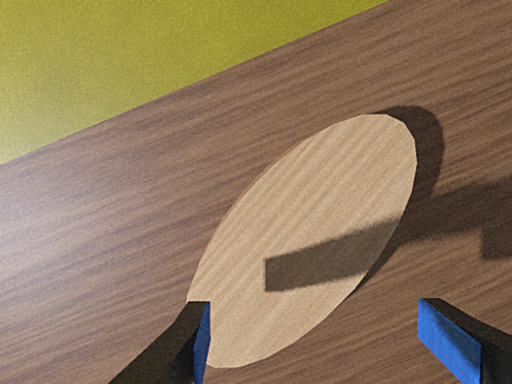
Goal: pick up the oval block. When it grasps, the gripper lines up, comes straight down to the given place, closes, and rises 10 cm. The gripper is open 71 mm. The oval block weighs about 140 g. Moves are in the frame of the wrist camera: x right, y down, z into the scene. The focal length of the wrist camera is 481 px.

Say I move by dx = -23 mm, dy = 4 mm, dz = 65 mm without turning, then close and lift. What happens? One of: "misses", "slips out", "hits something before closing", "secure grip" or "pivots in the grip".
hits something before closing
